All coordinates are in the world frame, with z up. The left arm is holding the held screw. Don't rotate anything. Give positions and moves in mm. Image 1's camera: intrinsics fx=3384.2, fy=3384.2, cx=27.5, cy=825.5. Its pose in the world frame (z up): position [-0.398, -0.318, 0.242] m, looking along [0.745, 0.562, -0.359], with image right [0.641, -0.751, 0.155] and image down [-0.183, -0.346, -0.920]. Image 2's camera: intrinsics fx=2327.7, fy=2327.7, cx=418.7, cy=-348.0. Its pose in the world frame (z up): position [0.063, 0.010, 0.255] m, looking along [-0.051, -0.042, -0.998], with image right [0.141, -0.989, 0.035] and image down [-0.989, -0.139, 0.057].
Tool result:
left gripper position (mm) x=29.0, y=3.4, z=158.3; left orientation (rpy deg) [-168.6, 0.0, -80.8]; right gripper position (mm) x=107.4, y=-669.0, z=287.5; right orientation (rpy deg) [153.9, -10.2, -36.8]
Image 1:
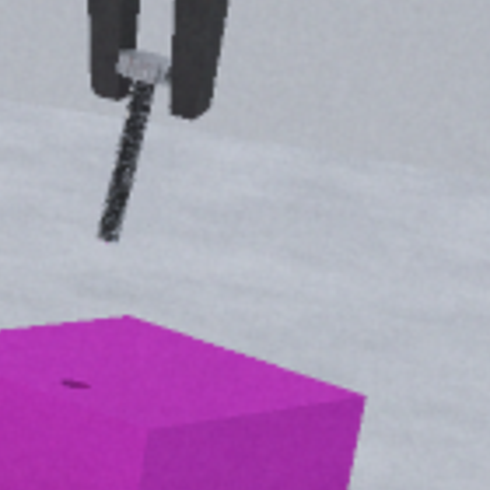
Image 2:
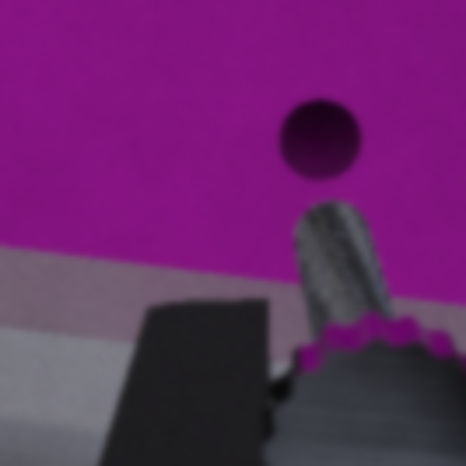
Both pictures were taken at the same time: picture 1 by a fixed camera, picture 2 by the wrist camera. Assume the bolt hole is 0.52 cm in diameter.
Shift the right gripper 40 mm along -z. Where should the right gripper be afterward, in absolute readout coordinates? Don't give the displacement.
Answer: x=107.4, y=-669.0, z=247.5
